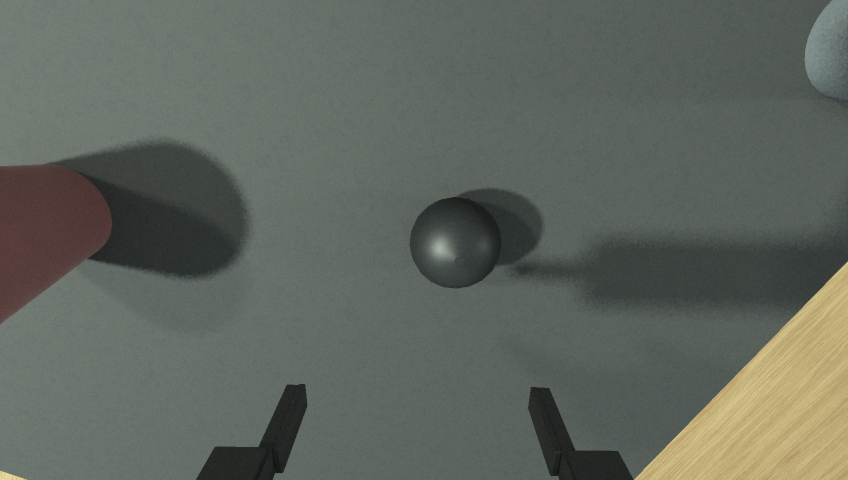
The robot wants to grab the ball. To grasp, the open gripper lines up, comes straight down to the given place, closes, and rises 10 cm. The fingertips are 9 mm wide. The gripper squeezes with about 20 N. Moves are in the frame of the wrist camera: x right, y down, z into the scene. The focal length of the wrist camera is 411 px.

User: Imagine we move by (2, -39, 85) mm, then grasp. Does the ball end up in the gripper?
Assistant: No.

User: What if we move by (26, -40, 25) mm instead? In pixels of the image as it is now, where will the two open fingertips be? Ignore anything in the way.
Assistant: (389, 270) and (578, 272)

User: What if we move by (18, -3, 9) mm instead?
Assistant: (364, 375) and (572, 378)

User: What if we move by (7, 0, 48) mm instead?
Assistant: (353, 354) and (517, 356)
